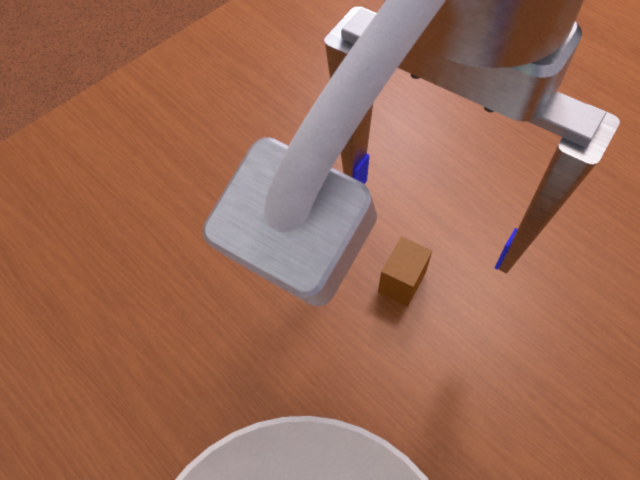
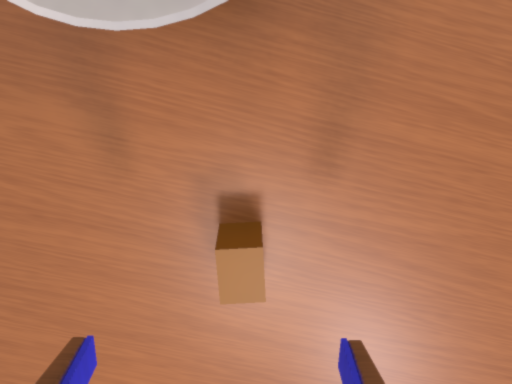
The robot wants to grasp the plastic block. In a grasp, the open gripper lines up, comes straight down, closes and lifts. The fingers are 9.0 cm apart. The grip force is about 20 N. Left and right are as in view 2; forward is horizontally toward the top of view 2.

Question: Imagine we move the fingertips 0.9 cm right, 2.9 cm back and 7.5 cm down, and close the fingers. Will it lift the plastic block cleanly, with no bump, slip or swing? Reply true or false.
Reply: false

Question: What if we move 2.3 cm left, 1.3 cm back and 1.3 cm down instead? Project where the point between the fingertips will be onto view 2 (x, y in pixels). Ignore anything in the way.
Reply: [164, 355]

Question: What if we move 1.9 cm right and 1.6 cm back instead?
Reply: [268, 383]

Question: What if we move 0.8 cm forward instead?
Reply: [217, 332]

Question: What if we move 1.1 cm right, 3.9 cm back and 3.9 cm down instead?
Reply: [248, 360]

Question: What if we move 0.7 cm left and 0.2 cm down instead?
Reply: [200, 347]

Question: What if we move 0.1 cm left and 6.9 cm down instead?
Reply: [226, 259]
